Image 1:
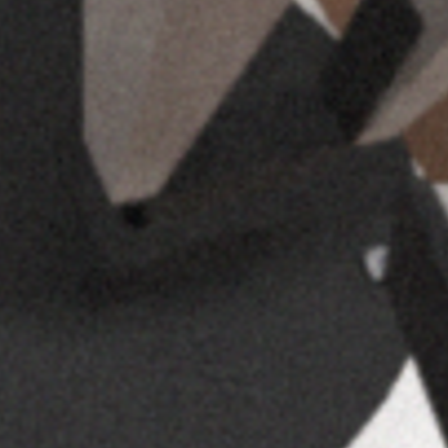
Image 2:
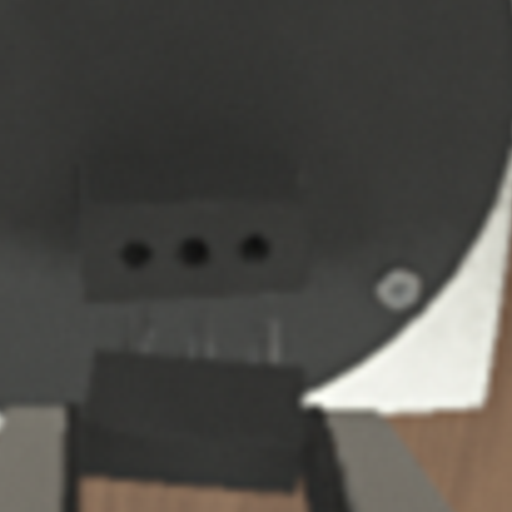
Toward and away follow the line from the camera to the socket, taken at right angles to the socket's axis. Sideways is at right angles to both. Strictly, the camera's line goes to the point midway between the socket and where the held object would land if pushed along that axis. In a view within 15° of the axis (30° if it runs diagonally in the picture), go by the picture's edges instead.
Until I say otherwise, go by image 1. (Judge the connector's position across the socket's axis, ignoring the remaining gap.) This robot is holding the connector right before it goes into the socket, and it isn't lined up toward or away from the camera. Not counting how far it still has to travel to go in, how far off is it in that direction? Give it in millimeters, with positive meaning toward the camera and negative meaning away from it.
+3 mm
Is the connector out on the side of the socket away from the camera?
No
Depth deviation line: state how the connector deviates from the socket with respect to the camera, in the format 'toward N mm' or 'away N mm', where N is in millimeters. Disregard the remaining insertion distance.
toward 3 mm
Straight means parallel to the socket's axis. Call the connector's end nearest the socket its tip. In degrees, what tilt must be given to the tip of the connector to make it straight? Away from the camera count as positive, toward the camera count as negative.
-10°
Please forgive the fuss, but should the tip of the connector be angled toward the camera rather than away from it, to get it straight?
Yes
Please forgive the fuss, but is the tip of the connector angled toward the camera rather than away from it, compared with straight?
No
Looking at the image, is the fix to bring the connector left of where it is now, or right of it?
The fix is to bring it left.
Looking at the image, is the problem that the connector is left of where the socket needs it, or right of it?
It's right of it.
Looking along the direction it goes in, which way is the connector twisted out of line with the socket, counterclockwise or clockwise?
It's twisted 4° clockwise out of line.
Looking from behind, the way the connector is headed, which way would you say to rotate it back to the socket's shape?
Counterclockwise.
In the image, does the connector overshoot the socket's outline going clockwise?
Yes.
